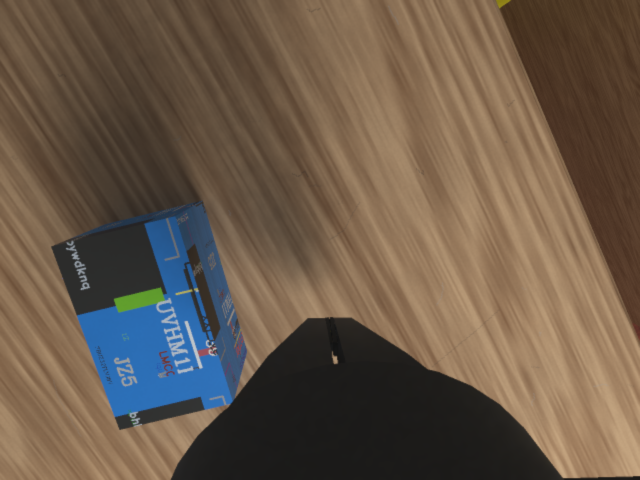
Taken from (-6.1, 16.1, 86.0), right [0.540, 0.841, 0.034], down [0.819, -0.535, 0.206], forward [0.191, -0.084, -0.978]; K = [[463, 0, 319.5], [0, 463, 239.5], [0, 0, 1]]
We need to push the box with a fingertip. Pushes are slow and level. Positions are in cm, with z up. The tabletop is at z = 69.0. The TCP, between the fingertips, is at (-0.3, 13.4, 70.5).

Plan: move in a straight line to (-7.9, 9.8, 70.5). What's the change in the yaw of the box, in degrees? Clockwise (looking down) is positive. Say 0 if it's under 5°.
-37

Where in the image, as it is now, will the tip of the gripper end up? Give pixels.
(115, 199)

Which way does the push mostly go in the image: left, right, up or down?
left

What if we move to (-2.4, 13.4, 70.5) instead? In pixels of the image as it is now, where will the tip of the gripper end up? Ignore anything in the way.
(298, 277)

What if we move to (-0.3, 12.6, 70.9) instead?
(309, 340)

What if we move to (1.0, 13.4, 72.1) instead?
(353, 373)

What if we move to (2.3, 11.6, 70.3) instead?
(325, 402)

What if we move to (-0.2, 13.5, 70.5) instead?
(332, 324)

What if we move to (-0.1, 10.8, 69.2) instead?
(275, 349)
